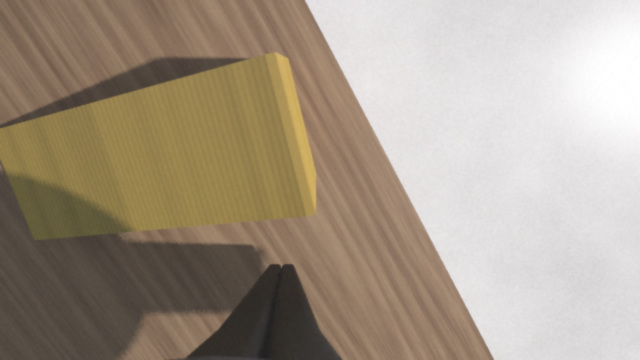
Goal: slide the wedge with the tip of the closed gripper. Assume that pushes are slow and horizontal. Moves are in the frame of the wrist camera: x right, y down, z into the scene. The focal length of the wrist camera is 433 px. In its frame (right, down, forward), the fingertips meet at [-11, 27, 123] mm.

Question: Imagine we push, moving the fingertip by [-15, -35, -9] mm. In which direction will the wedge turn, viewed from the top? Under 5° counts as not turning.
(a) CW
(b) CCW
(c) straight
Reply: b

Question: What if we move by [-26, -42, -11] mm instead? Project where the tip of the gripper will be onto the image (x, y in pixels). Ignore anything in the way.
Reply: [179, 121]

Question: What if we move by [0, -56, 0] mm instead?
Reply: [282, 77]
